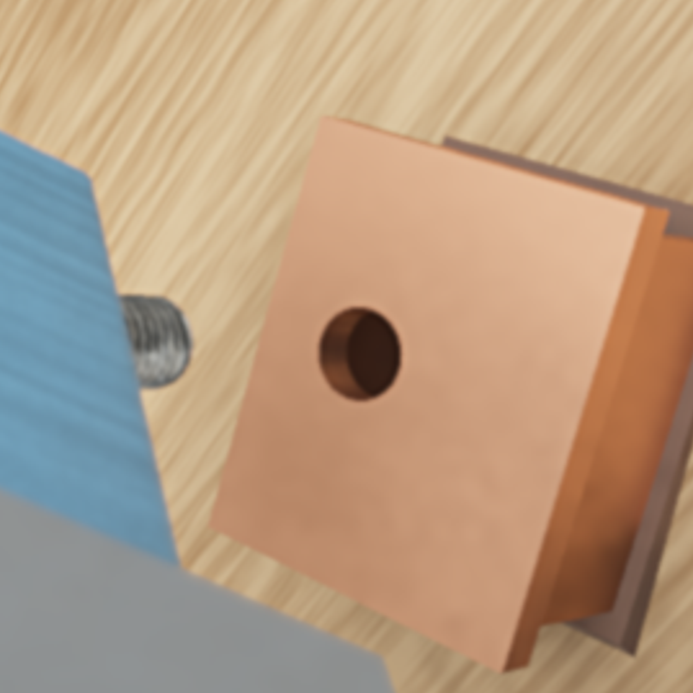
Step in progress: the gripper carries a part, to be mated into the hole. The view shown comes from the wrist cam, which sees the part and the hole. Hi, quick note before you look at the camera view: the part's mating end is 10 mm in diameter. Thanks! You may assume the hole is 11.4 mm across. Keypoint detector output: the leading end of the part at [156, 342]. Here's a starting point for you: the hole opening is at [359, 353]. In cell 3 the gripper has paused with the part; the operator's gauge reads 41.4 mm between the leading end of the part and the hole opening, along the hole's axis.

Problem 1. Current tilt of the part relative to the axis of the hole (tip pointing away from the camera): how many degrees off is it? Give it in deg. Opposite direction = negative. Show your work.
Tip at [156, 342]
10 mm back along its center line: [98, 341]
If it were straight, that would be at [95, 342]
The difference has a component of 3.3 px towards the camera
At about 7.9 px/mm, that's 3.3 / 7.9 = 0.4 mm
Its tail end leans asin(0.4 / 10) = 2° that way, so its tip points away from the camera
Answer: 2

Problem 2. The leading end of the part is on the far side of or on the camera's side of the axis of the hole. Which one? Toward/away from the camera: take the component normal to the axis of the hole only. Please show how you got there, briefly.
Tip at [156, 342], hole at [359, 353]
Gap along the axis ≈ 41.4 mm
Pushed straight in, it lands at [368, 344]
Its miss has a component of 9.6 px towards the camera
Scale that way ≈ 7.48 px/mm
Offset = 9.6 / 7.48 = 1.3 mm
Answer: Camera's side

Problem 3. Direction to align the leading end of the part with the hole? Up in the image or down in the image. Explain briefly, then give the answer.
Tip at [156, 342], hole at [359, 353]
Gap along the axis ≈ 41.4 mm
Pushed straight in, it lands at [368, 344]
Its miss has a component of 9.6 px up in the image
Scale that way ≈ 8.43 px/mm
Offset = 9.6 / 8.43 = 1.1 mm
Answer: Down

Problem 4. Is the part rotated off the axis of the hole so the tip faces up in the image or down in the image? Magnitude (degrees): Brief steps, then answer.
Tip at [156, 342]
10 mm back along its center line: [98, 341]
If it were straight, that would be at [95, 342]
The difference has a component of 0.6 px up in the image
At about 10.06 px/mm, that's 0.6 / 10.06 = 0.1 mm
Its tail end leans asin(0.1 / 10) = 1° that way, so its tip points down in the image
Answer: Down, 1°

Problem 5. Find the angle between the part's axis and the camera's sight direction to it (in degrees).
35°

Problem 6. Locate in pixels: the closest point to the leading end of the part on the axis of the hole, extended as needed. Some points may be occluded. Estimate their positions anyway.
[146, 353]
